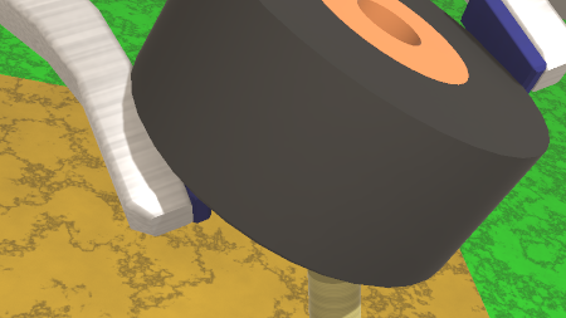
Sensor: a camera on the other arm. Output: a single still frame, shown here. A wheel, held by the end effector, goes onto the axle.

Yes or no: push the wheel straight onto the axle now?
No. Tilt the wheel's back end 33 degrees left and 9 degrees away from the camera, pivoting on its leading end. Shift the wheel 4 mm right and 1 mm away from the camera. Then slide it straight on.
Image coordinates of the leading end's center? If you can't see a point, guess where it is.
(298, 151)
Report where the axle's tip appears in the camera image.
(334, 269)
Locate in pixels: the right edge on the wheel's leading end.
(442, 223)
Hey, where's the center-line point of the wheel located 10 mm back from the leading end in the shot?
(344, 86)
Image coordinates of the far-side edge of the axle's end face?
(333, 255)
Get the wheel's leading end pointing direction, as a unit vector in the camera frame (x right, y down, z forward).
[-0.53, 0.74, 0.42]
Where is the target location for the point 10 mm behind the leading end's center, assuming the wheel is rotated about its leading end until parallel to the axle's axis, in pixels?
(295, 69)
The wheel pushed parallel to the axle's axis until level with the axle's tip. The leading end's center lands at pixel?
(303, 276)
